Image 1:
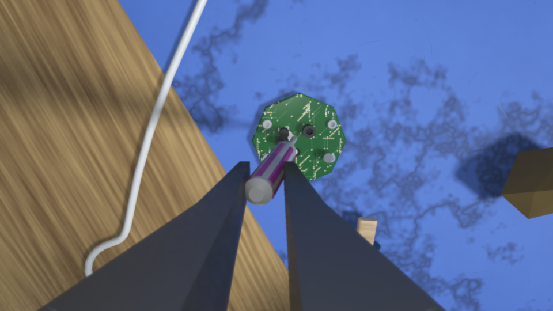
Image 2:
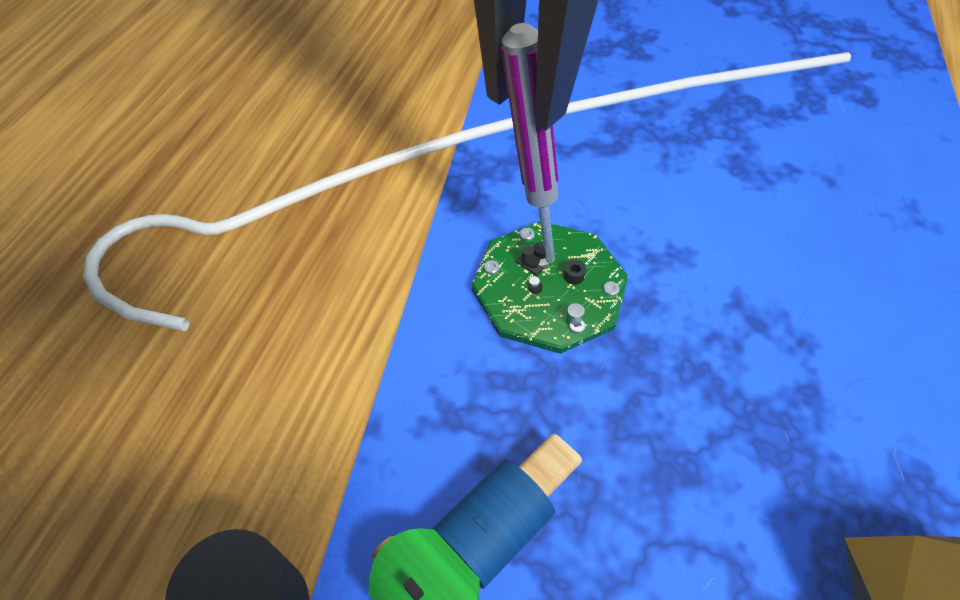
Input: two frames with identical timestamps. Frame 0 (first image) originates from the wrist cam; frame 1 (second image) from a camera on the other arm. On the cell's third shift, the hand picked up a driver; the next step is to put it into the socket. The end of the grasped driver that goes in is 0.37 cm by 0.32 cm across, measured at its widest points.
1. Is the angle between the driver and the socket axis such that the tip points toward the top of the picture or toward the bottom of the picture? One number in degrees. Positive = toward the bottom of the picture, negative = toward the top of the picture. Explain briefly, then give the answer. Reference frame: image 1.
Tip at (294, 137)
50 mm back along its center line: (279, 160)
If it were straight, that would be at (300, 158)
The difference has a component of 2.4 px toward the bottom of the picture
At about 1.94 px/mm, that's 2.4 / 1.94 = 1.2 mm
Its tail end leans asin(1.2 / 50) = 1° that way, so its tip points toward the top of the picture
Final answer: -1
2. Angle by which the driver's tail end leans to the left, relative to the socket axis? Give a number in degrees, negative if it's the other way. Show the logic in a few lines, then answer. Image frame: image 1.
Tip at (294, 137)
50 mm back along its center line: (279, 160)
If it were straight, that would be at (300, 158)
The difference has a component of 20.2 px to the left
At about 2.01 px/mm, that's 20.2 / 2.01 = 10.0 mm
Its tail end leans asin(10.0 / 50) = 12° that way, so its tip points to the right
Final answer: 12
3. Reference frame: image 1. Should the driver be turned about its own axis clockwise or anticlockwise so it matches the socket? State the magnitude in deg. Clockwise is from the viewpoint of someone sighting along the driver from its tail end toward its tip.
Can't tell exactly from this view: somewhere between 8° clockwise and 21° anticlockwise. I'd look again from closer, or from another side.
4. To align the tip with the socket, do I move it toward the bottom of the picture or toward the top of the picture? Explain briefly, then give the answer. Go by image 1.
Tip at (294, 137), socket at (309, 131)
Gap along the axis ≈ 0.7 mm
Pushed straight in, it lands at (294, 137)
Its miss has a component of 5.9 px toward the bottom of the picture
Scale that way ≈ 1.54 px/mm
Offset = 5.9 / 1.54 = 3.8 mm
Final answer: up
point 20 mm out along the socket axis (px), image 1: (312, 138)
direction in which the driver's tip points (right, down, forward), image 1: [0.20, -0.27, 0.94]
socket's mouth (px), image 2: (575, 268)
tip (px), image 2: (550, 260)
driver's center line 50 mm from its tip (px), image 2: (537, 158)
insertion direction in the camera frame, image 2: [0.00, 0.56, 0.83]
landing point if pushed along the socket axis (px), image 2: (550, 261)
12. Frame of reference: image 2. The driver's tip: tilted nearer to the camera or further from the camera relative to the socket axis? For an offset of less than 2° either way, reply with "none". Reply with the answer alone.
nearer
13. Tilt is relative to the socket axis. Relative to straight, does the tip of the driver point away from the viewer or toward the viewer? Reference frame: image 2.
toward
